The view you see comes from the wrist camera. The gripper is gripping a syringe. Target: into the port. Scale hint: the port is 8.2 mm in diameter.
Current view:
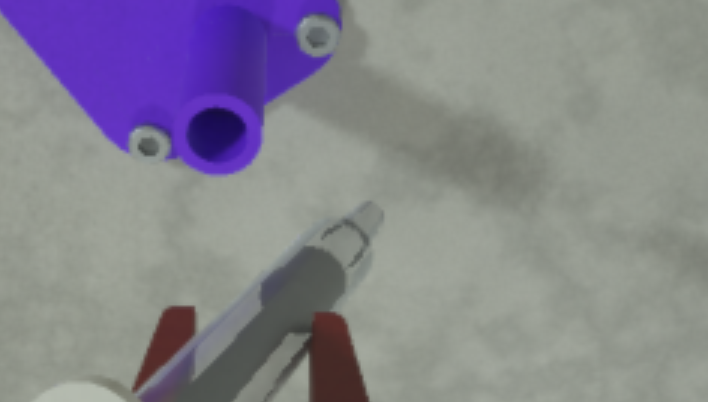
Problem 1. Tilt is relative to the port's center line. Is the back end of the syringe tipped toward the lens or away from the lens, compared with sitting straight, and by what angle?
Toward the lens, 14.9°
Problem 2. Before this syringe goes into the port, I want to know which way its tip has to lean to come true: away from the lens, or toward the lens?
Toward the lens
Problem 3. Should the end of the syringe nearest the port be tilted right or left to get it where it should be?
left
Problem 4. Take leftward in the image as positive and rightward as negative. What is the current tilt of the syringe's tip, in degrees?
-15.7°
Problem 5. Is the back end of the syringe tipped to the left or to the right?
left
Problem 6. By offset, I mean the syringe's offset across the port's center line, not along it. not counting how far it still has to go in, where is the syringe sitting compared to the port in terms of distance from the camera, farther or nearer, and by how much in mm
farther, 10 mm
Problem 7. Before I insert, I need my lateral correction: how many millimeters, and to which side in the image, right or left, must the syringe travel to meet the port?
20 mm, left
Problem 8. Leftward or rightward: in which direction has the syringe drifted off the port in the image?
Rightward
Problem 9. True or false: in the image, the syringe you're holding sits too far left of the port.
False
